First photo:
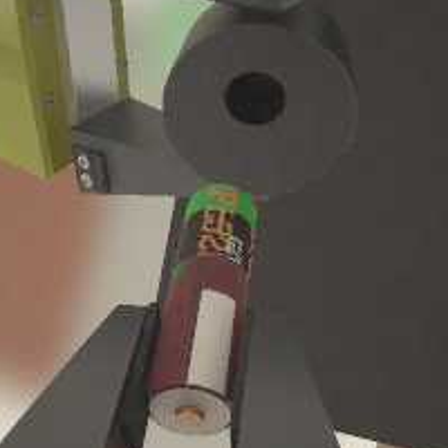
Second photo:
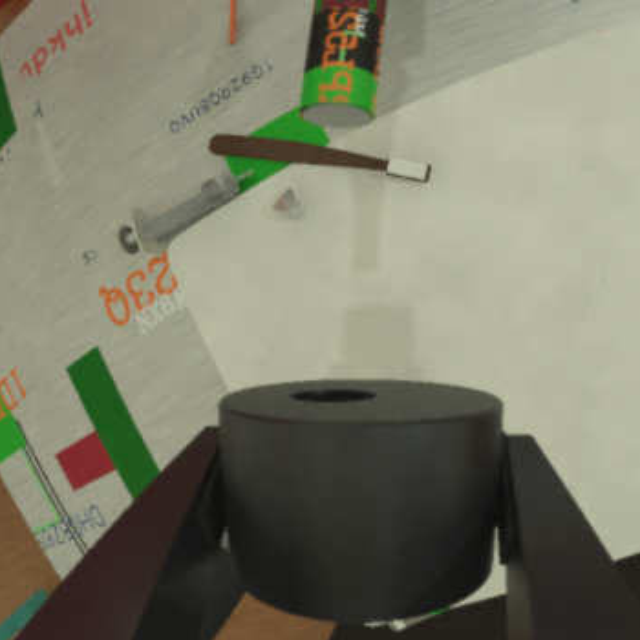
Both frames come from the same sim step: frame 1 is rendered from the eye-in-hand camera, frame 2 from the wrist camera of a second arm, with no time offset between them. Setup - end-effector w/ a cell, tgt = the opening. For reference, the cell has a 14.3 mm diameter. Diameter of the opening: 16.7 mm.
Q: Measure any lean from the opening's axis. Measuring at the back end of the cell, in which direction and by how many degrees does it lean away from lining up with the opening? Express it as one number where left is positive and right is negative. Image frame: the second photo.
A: -3°

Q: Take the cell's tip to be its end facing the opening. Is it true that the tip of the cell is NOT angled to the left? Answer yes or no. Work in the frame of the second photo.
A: no

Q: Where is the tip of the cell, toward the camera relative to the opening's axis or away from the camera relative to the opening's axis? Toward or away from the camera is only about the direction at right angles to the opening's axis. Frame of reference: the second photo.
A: toward

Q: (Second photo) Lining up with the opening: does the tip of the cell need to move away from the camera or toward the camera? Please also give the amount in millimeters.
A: away, 3 mm
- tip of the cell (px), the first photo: (222, 211)
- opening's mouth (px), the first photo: (254, 99)
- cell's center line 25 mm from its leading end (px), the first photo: (207, 297)
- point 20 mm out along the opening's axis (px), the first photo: (248, 134)
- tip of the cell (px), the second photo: (336, 117)
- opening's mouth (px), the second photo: (333, 395)
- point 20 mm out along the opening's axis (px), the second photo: (333, 290)
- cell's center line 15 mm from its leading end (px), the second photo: (344, 49)
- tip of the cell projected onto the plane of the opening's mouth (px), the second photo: (329, 397)
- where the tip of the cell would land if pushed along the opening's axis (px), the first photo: (244, 98)
